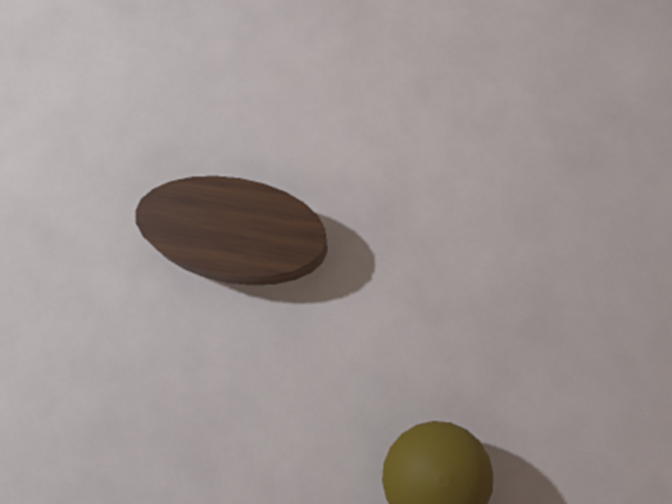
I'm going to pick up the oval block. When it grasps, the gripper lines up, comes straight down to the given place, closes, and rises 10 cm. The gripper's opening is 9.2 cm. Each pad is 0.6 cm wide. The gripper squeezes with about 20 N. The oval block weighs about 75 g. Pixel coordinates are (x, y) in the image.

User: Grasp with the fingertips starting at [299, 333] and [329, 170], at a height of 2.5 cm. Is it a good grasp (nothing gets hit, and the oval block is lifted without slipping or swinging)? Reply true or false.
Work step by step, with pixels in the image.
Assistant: Way in: clear.
The fingers overlap it by 0.2 cm from their tips.
They meet a corner or a slope.
That's too steep for friction to hold.
Answer: false
